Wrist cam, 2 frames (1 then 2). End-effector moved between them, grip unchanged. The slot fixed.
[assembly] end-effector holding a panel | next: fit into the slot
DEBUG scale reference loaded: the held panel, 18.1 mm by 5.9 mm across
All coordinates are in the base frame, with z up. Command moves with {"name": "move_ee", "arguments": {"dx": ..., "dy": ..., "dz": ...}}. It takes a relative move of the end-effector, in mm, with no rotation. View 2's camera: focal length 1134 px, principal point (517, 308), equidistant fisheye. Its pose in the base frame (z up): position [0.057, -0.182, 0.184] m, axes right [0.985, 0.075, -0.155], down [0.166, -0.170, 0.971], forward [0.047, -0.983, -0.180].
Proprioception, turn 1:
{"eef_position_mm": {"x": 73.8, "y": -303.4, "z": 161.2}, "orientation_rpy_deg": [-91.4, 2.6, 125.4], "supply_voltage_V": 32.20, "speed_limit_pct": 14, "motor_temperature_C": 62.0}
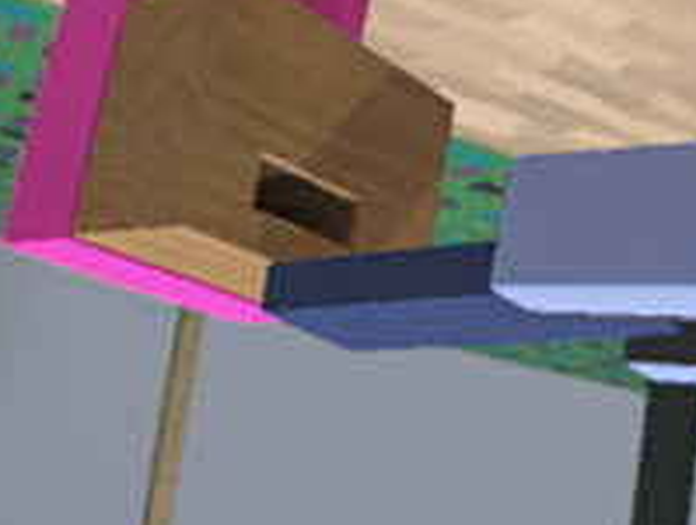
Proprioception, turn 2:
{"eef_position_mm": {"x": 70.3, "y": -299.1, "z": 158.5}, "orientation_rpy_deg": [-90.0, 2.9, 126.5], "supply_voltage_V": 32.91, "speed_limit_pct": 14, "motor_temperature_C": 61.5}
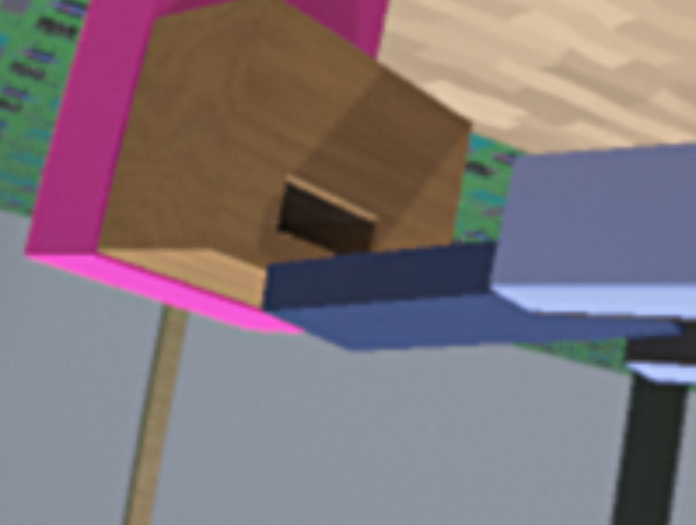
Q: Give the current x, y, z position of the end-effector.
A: {"x": 70.3, "y": -299.1, "z": 158.5}
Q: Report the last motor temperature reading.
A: 61.5 C
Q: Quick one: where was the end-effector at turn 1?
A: {"x": 73.8, "y": -303.4, "z": 161.2}
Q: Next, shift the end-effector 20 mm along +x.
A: {"name": "move_ee", "arguments": {"dx": 20.0, "dy": 0.0, "dz": 0.0}}
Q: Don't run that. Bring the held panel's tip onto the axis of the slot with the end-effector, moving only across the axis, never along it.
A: {"name": "move_ee", "arguments": {"dx": 5.7, "dy": -7.7, "dz": -13.8}}
